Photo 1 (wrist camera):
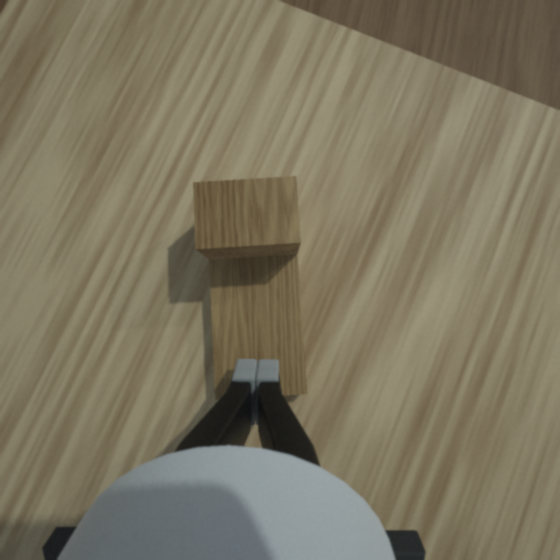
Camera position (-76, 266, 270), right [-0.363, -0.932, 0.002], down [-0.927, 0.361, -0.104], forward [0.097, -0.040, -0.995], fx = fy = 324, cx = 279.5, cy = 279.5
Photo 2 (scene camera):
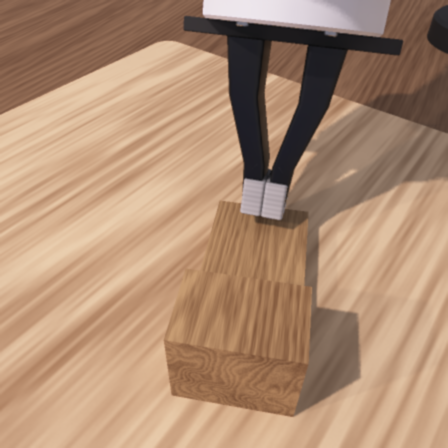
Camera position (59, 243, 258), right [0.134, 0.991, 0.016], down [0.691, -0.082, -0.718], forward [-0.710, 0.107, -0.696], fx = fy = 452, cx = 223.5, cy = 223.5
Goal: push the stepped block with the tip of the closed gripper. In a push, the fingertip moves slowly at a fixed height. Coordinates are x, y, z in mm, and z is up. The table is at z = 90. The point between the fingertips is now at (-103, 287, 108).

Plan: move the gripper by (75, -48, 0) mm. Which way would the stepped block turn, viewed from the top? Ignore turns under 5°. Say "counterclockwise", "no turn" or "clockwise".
counterclockwise
